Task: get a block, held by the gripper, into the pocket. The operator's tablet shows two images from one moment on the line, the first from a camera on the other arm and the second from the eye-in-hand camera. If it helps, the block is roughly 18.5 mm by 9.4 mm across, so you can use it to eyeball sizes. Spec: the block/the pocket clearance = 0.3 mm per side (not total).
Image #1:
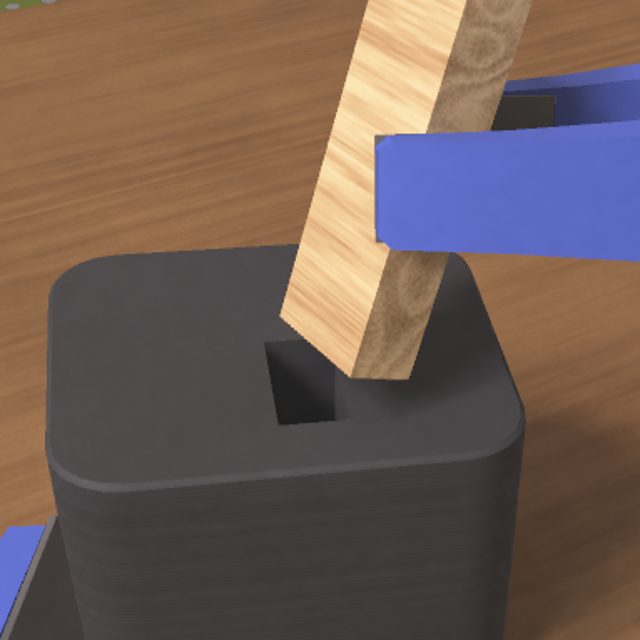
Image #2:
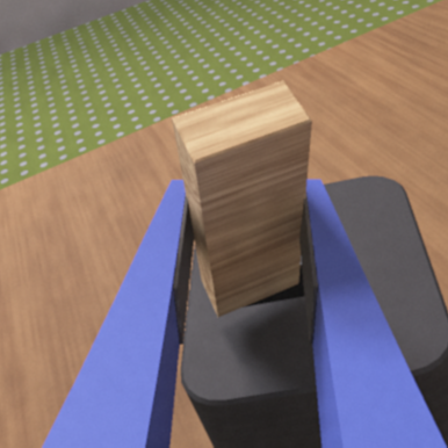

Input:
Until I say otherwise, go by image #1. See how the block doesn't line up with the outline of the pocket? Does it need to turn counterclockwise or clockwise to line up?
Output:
clockwise

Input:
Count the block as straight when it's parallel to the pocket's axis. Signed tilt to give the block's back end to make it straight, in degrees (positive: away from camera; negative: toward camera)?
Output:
-15°

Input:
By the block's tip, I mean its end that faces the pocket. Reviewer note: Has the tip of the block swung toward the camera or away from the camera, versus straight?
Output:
The tip has swung 15° toward the camera.

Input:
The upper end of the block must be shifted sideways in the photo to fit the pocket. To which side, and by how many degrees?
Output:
Left, 16°

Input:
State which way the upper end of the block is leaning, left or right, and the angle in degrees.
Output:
Right, 16 degrees

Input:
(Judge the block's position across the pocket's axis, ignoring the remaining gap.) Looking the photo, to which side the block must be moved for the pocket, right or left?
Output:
Left

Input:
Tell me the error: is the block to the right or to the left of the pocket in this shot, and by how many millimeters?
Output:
To the right, 5 millimeters

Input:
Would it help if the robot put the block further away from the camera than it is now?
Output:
Yes

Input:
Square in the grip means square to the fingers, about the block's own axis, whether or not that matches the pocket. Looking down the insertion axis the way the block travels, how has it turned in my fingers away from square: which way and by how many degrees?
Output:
Counterclockwise, 24 degrees
